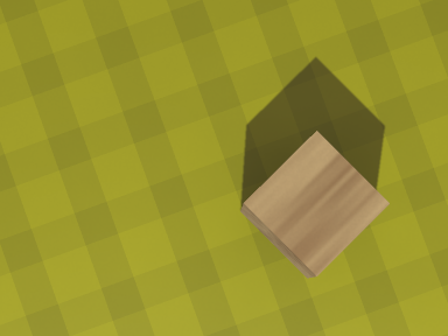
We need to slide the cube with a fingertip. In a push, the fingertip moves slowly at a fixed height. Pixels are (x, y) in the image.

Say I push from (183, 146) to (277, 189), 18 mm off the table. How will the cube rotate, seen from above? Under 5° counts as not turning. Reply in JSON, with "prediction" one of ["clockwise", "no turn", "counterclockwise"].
{"prediction": "no turn"}
